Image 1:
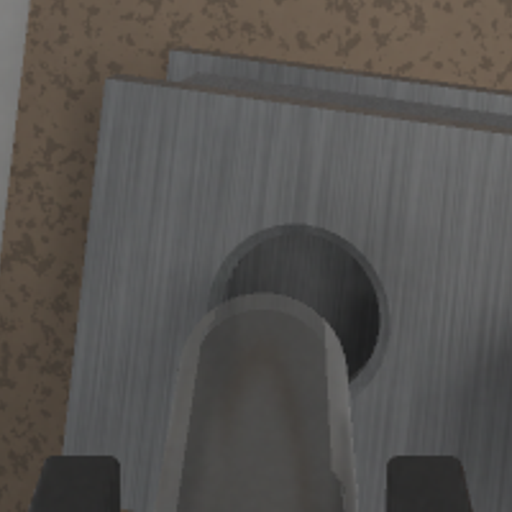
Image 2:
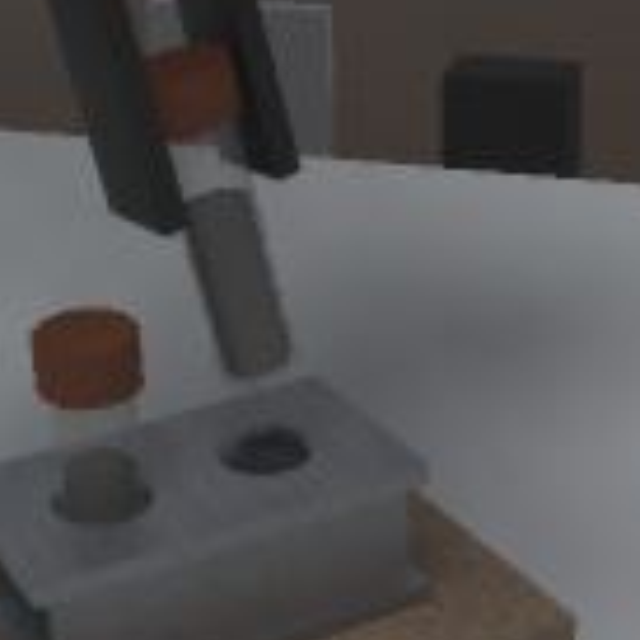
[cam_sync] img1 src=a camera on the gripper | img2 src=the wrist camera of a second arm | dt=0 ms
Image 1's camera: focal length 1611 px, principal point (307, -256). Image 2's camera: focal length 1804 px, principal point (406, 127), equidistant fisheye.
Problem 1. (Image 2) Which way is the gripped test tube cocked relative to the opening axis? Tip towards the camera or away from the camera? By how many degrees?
Away, 1.0°

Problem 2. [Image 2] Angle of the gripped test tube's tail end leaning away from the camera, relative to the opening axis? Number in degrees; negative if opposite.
-1.0

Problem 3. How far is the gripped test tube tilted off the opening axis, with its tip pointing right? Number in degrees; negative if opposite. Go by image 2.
11.8
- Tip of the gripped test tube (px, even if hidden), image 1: (263, 371)
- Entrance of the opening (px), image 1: (297, 318)
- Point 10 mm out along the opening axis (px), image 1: (277, 350)
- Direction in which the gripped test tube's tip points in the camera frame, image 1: [-0.01, -0.02, 1.00]
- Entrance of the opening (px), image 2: (265, 449)
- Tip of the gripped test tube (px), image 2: (260, 365)
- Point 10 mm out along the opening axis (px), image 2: (262, 398)
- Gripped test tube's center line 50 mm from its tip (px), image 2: (182, 95)
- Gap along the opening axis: 16 mm
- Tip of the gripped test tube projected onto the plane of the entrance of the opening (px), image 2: (265, 449)
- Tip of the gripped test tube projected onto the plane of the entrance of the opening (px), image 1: (297, 318)
